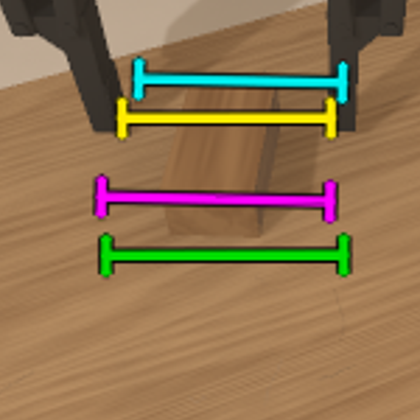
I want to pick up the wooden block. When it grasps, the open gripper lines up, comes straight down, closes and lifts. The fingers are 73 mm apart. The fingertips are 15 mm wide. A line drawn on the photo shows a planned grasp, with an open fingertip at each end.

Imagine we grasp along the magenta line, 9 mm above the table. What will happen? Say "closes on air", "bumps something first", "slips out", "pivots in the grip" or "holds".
holds
